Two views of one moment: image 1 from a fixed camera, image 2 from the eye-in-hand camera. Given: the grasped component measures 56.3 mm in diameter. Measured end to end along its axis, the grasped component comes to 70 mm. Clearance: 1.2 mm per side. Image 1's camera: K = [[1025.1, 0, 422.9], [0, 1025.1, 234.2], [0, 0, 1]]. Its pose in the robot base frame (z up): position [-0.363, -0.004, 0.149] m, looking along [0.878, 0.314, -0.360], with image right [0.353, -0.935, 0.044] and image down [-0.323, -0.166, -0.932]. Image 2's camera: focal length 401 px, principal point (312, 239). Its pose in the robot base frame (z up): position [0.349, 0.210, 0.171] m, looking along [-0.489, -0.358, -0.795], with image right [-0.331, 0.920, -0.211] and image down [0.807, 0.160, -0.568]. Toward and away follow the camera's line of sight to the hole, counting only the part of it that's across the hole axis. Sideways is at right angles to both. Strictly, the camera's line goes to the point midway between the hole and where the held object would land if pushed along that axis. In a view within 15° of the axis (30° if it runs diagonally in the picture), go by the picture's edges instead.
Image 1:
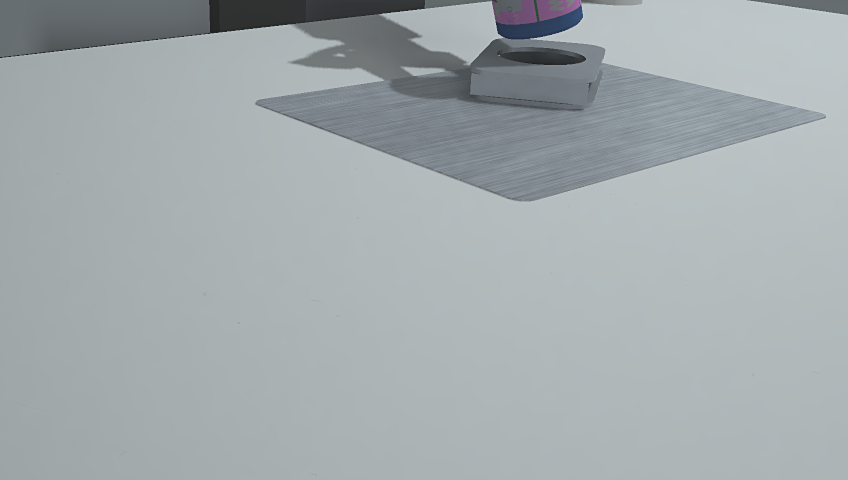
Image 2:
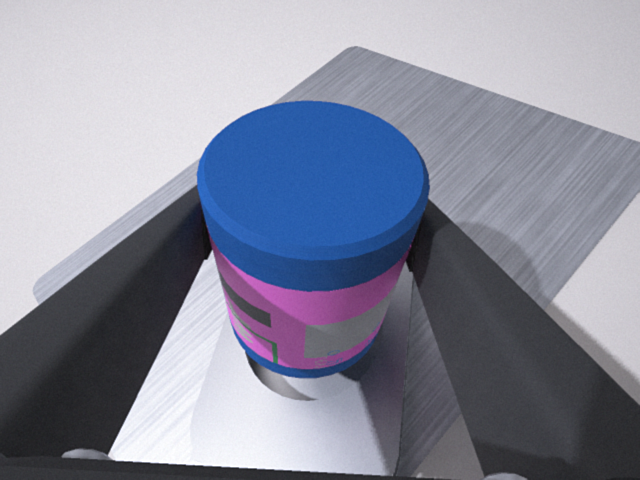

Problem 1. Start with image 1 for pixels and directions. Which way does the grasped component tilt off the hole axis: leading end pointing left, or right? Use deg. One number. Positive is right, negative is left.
14.0
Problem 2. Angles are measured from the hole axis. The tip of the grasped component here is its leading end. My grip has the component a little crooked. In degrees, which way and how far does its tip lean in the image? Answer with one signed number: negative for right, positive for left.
-14.0°
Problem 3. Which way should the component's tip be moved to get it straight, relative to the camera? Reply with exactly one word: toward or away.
toward
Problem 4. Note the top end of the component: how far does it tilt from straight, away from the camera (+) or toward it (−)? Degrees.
-5.2°
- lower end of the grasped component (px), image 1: (540, 26)
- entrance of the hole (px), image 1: (541, 55)
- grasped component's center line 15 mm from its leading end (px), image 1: (536, 4)
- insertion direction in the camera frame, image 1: [-0.04, 0.93, 0.36]
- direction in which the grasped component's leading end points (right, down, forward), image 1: [0.21, 0.89, 0.41]
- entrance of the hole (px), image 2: (311, 326)
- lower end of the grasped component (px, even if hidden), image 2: (306, 306)
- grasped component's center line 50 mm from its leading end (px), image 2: (311, 216)
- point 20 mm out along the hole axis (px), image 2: (299, 305)
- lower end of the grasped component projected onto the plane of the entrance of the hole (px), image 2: (316, 326)
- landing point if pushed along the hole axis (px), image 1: (538, 55)
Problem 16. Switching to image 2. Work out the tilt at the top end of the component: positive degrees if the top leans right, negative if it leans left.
+14.6°
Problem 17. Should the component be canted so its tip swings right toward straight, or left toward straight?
Right
